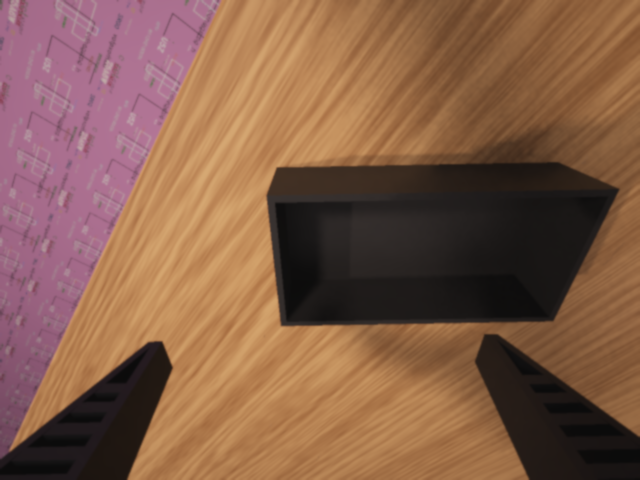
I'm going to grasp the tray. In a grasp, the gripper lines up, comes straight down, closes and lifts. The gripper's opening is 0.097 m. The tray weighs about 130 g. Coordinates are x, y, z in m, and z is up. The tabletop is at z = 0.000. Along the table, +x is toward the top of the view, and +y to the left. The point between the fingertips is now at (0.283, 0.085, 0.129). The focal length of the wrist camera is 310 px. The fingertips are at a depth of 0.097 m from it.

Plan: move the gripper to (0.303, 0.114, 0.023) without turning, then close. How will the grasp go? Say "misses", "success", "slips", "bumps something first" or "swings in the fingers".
bumps something first

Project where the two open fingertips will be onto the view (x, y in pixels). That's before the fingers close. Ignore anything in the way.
(184, 180) and (353, 176)

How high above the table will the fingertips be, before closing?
0.023 m

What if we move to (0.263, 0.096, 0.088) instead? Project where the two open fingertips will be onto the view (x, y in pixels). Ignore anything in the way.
(191, 310) and (402, 306)

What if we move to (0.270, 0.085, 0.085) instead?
(214, 295) and (428, 291)
